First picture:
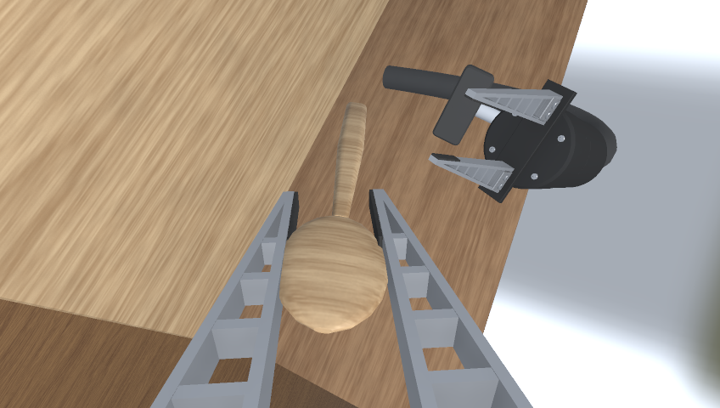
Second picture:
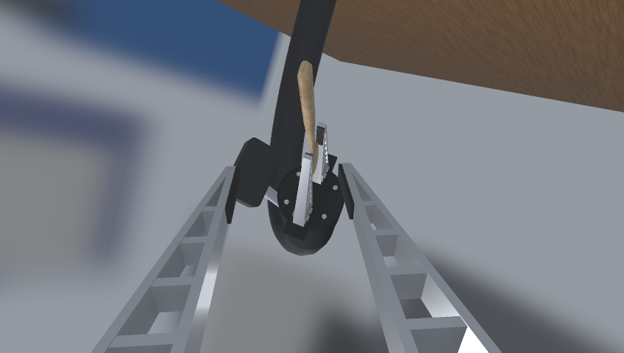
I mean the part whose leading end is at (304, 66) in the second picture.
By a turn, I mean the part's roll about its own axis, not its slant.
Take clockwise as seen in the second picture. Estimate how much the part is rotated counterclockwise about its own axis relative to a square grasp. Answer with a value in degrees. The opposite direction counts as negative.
8
